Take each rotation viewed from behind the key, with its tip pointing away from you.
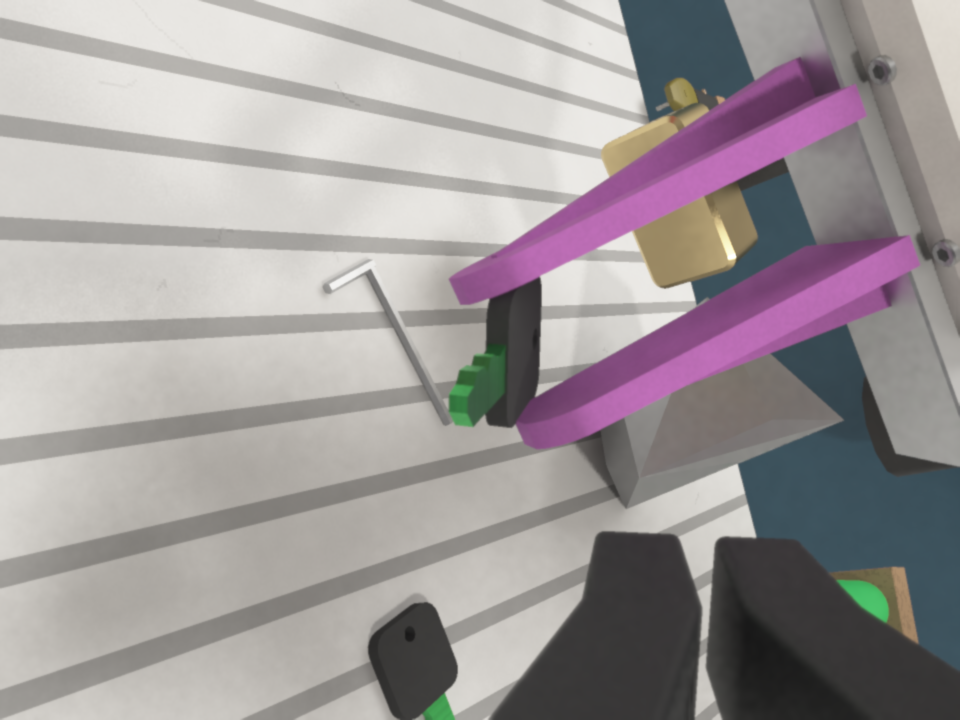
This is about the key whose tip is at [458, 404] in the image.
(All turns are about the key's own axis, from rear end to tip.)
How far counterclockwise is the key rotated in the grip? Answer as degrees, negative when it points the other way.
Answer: 25
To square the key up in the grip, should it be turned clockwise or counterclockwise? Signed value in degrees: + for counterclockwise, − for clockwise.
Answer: -25
